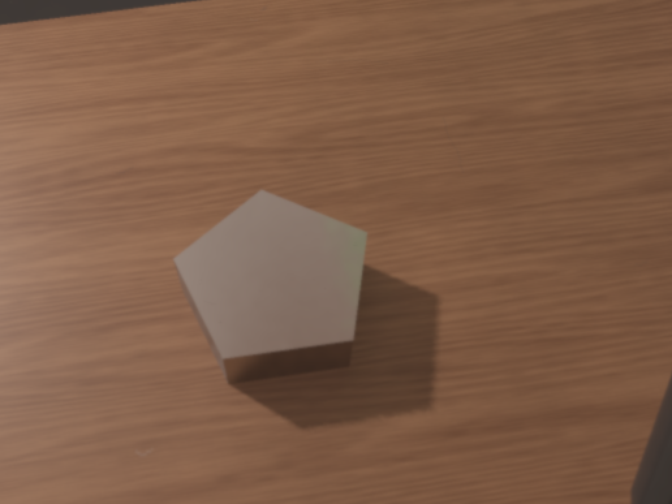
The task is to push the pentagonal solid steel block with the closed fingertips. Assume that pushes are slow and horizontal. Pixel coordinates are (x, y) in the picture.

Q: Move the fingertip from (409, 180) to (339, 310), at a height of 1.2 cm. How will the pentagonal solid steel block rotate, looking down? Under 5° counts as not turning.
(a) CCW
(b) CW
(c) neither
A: b

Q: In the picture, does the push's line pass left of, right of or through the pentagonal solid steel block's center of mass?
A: Right of it

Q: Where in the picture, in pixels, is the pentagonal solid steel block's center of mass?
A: (276, 288)

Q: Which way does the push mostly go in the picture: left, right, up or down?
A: down
